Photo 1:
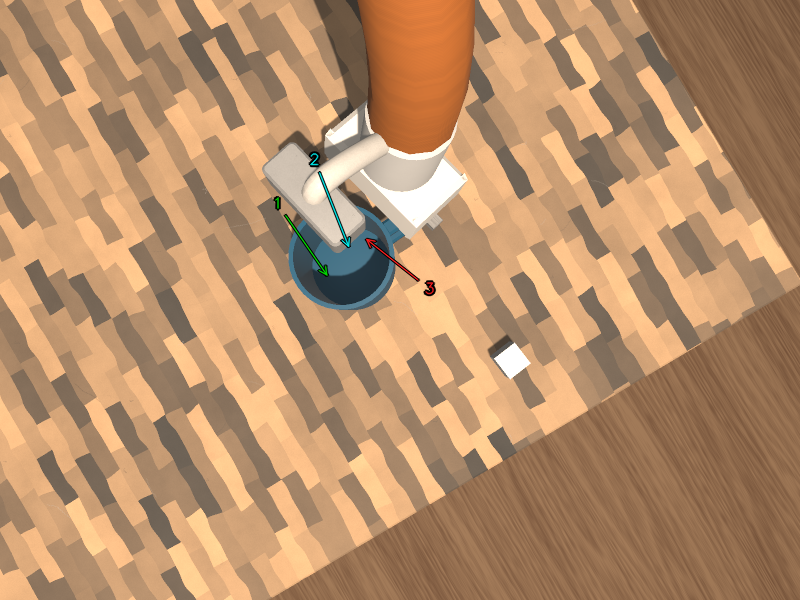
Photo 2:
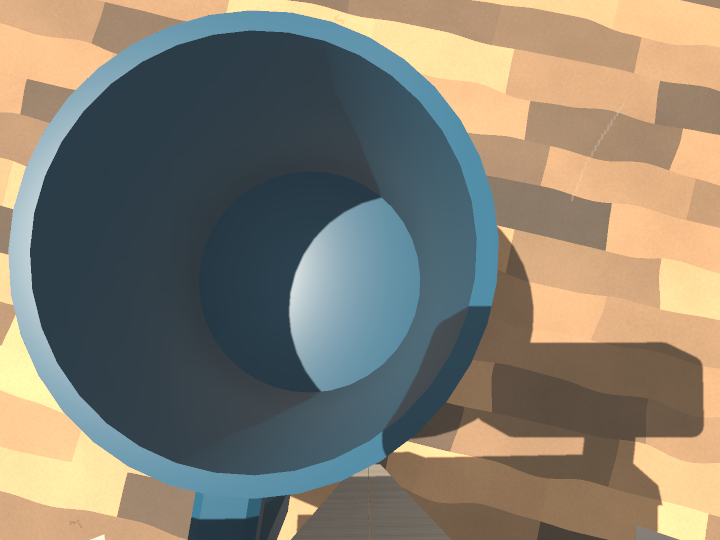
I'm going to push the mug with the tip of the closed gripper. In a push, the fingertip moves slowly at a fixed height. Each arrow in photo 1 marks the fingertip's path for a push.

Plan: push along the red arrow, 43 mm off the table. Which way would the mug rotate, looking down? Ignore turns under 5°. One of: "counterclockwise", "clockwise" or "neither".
counterclockwise
